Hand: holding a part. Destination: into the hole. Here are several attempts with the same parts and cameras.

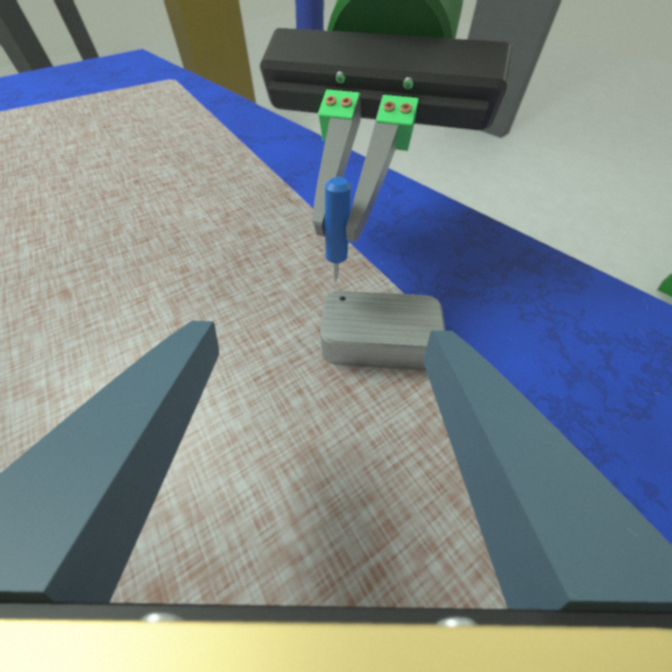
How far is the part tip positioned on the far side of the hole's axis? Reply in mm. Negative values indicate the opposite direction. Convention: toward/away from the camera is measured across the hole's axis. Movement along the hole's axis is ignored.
0.6
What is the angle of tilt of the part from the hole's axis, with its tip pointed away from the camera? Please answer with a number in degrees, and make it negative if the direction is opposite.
-4
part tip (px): [335, 282]
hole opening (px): [342, 298]
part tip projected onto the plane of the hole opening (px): [335, 297]

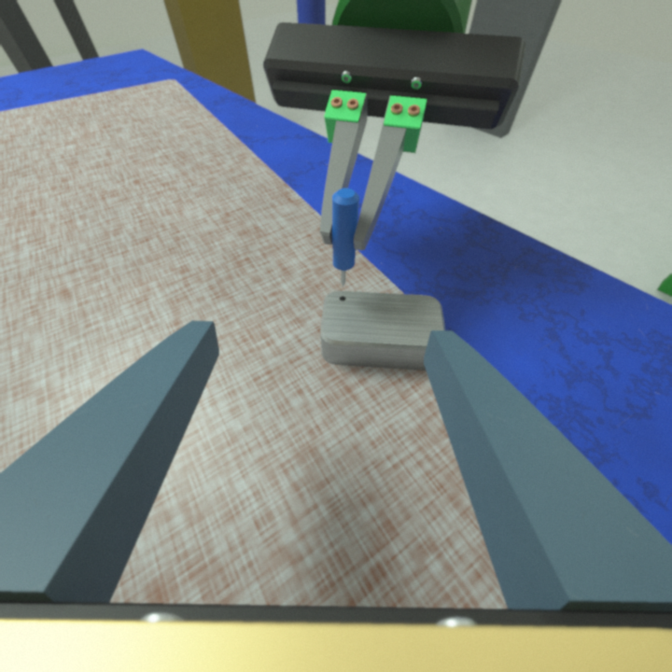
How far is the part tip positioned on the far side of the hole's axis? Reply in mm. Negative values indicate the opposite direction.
0.0
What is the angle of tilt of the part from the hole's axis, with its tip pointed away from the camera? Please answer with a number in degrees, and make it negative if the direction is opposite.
0
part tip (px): [343, 286]
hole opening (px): [342, 298]
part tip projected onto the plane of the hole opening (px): [342, 298]

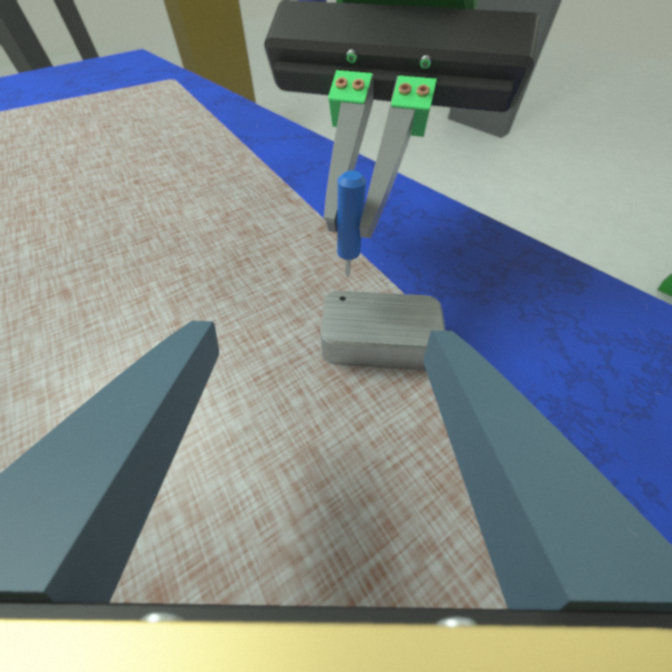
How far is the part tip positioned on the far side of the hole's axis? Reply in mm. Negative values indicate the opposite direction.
-1.6
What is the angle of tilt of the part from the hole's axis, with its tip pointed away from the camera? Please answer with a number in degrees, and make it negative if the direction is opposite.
0
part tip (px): [347, 277]
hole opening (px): [342, 298]
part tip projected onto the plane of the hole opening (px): [346, 300]

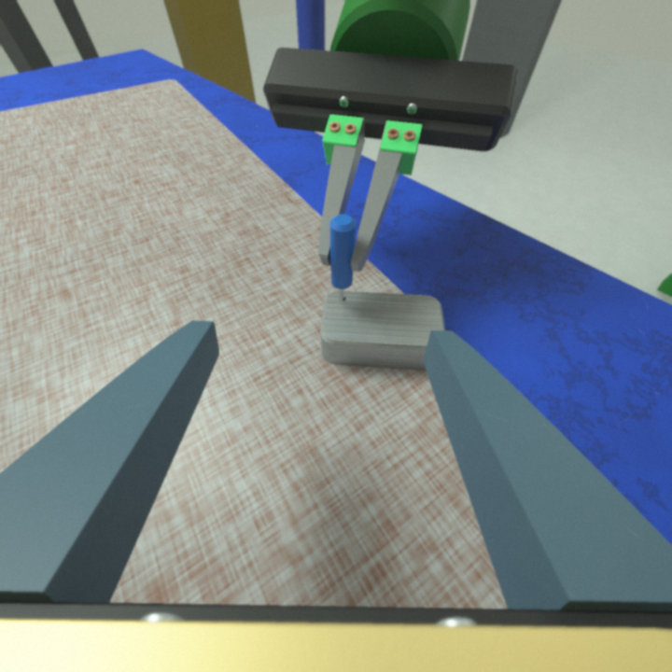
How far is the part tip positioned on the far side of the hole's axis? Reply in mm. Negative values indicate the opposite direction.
-3.4
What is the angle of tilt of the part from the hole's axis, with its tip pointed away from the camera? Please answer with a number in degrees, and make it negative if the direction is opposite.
2
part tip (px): [341, 302]
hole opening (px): [342, 298]
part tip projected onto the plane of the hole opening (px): [341, 302]

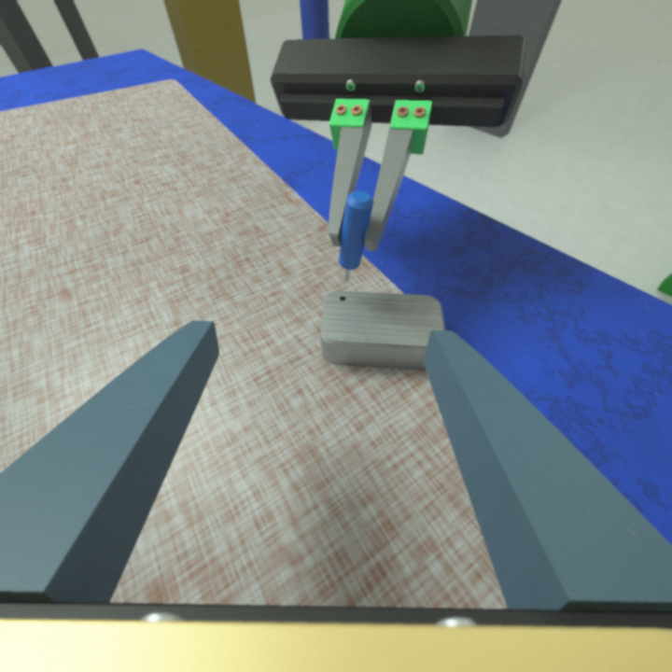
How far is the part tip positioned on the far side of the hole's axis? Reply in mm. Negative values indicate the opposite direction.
2.7
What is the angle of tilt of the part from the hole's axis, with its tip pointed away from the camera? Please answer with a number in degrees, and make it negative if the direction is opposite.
4
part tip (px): [345, 283]
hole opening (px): [342, 298]
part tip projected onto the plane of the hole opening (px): [345, 295]

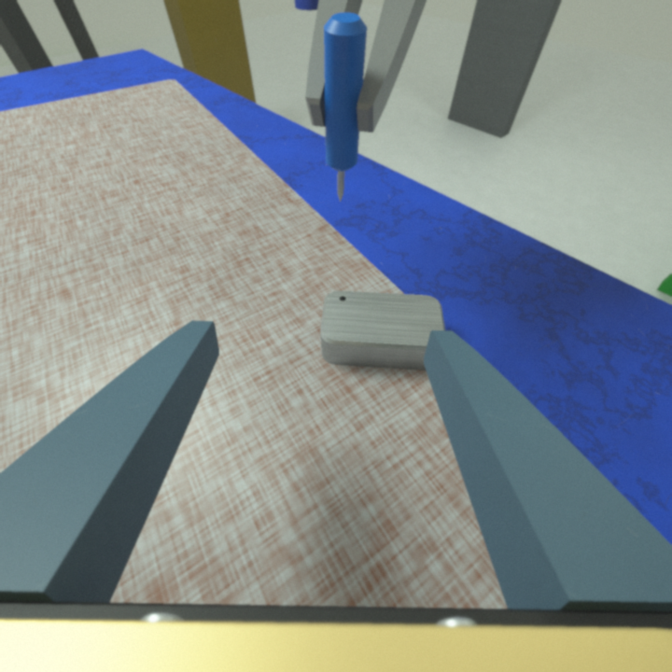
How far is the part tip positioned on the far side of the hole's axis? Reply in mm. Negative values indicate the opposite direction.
-6.4
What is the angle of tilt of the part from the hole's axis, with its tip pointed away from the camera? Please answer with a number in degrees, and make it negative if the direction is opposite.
5
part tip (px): [340, 201]
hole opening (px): [342, 298]
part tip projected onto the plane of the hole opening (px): [338, 306]

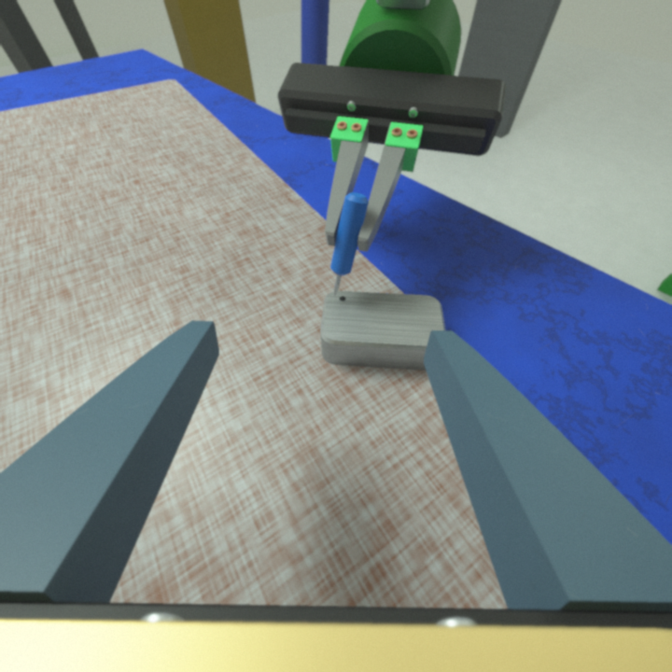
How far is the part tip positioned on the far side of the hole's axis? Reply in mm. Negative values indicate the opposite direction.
-2.0
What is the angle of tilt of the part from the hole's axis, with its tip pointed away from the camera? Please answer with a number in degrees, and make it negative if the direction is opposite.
-18
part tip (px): [334, 296]
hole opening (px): [342, 298]
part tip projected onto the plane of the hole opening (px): [334, 301]

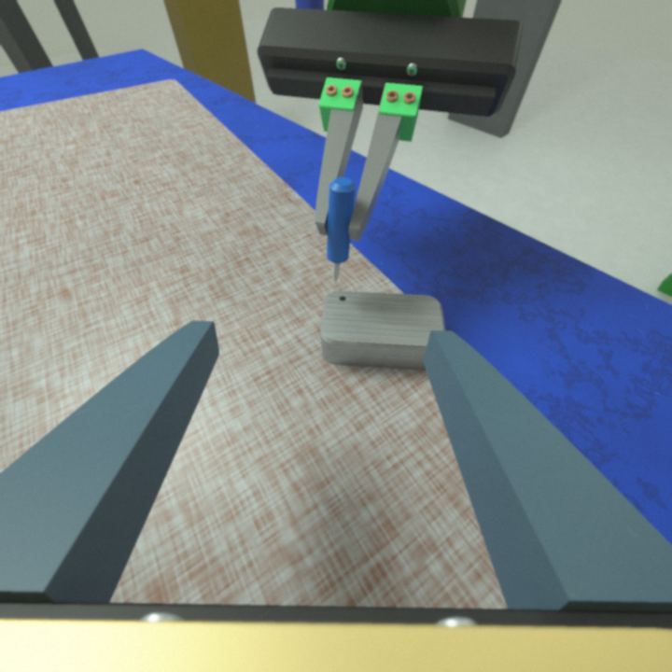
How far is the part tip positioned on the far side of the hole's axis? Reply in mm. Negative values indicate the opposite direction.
1.1
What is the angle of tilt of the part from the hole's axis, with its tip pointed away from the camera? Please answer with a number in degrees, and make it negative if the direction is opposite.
-4
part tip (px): [335, 282]
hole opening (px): [342, 298]
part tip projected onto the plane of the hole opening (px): [335, 296]
